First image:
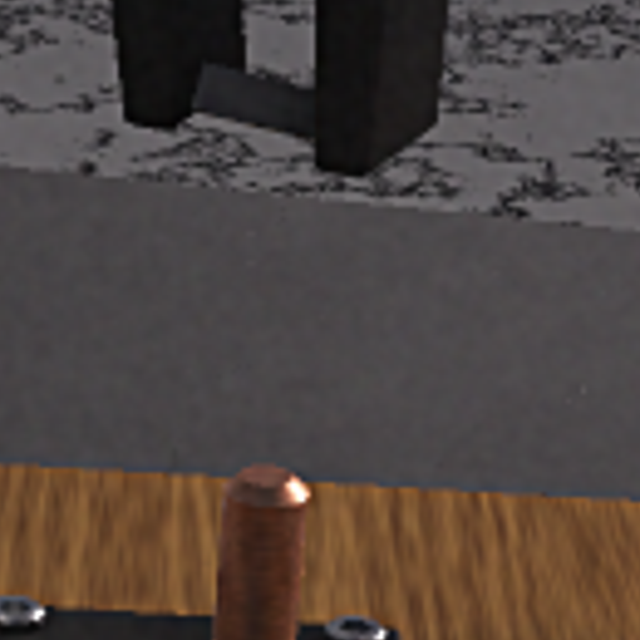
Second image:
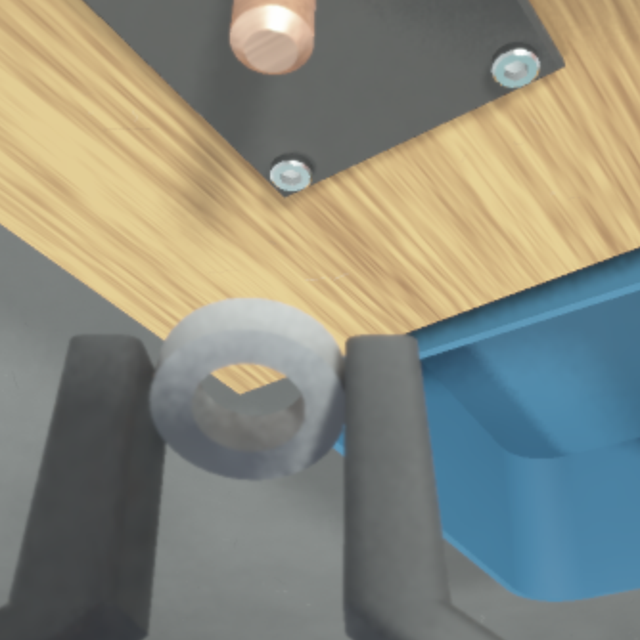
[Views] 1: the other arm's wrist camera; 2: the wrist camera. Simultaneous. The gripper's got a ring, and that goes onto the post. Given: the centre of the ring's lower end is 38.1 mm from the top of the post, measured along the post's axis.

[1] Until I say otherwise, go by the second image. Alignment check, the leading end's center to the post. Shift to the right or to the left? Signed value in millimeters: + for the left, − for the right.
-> +0.4

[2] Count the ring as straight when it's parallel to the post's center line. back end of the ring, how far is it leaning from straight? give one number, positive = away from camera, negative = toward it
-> -19°

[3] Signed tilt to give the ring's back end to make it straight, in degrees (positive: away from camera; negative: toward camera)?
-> +19°

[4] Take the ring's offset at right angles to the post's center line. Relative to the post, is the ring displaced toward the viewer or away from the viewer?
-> Away from the viewer

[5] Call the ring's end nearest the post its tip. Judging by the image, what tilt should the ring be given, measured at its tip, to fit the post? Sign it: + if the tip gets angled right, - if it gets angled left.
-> -2°
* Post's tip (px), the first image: (266, 476)
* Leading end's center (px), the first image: (272, 130)
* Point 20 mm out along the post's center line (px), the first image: (280, 294)
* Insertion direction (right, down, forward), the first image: [-0.04, 0.90, 0.42]
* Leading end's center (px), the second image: (253, 373)
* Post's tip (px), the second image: (271, 51)
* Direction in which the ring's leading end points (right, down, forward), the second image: [-0.01, -0.60, 0.80]
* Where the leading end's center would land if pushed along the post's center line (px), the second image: (273, 79)
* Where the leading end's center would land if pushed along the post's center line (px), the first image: (246, 487)

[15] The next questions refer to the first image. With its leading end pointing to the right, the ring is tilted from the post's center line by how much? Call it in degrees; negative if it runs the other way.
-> -10

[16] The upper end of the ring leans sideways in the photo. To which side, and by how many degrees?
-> Right, 10°
